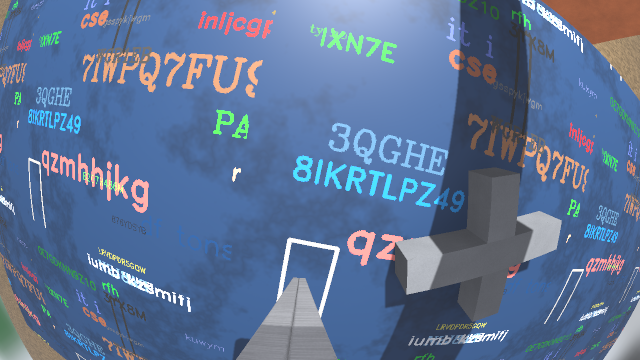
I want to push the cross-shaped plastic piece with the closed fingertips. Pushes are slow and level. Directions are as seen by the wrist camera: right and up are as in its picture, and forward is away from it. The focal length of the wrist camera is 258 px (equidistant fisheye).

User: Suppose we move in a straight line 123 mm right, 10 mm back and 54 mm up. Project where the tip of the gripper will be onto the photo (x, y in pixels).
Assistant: (525, 179)

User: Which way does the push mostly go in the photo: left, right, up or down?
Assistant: right

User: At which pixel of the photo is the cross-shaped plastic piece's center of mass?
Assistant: (488, 248)

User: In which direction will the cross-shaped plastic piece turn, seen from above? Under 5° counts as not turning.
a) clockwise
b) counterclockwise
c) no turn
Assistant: a
